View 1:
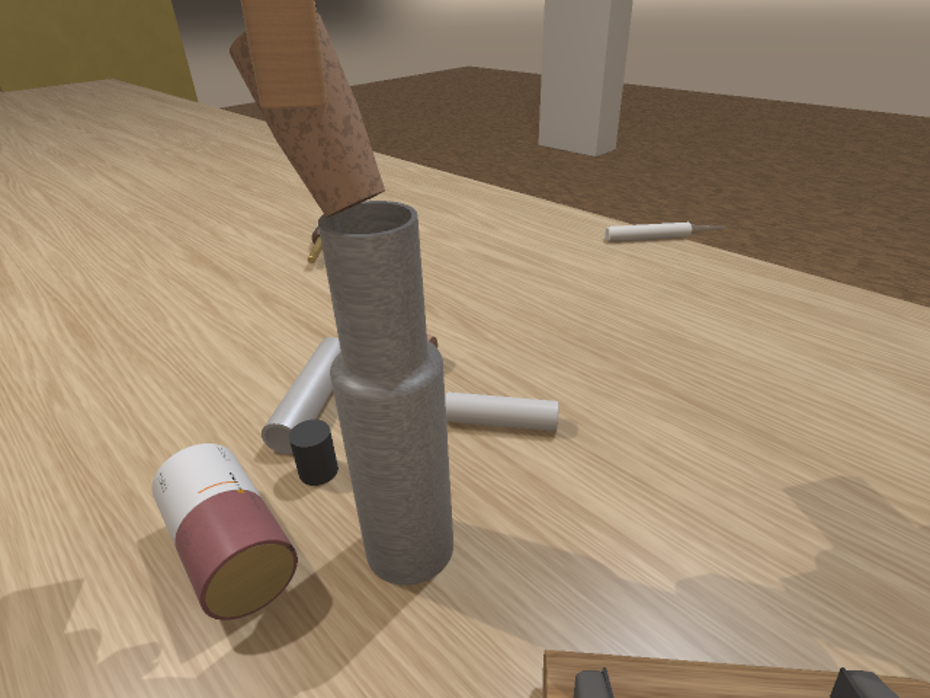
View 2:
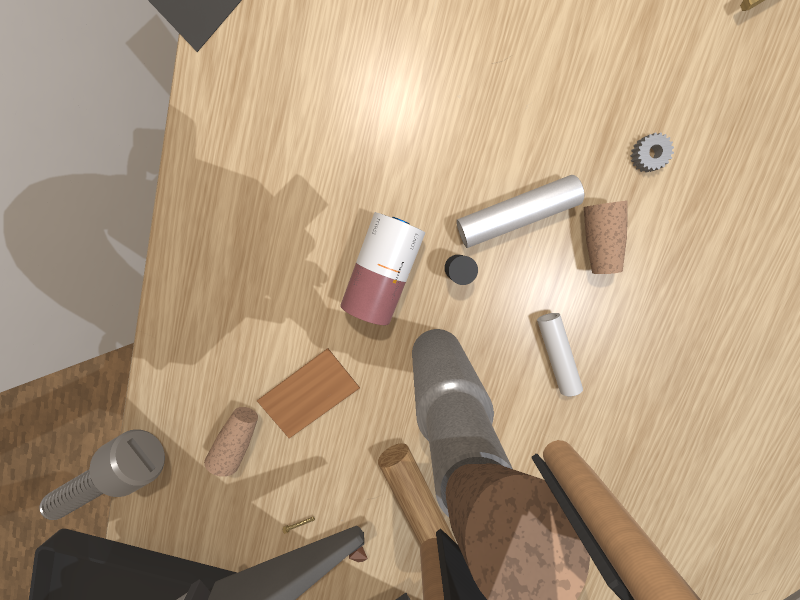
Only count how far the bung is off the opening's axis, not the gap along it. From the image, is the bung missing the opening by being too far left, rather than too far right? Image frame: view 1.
Yes

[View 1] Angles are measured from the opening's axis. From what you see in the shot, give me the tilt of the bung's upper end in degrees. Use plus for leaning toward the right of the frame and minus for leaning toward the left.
-18.5°

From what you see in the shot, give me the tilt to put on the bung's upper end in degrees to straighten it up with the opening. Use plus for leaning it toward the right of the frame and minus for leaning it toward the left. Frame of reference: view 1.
18.5°

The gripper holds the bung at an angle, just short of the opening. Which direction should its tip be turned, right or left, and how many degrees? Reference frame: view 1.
Left, 18.5 degrees

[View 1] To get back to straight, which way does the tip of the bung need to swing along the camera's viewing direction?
Away from the camera

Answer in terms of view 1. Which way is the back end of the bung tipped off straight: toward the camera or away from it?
The back end is tipped away from the camera.

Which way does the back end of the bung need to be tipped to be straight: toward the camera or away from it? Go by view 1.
The back end needs to be tipped toward the camera.
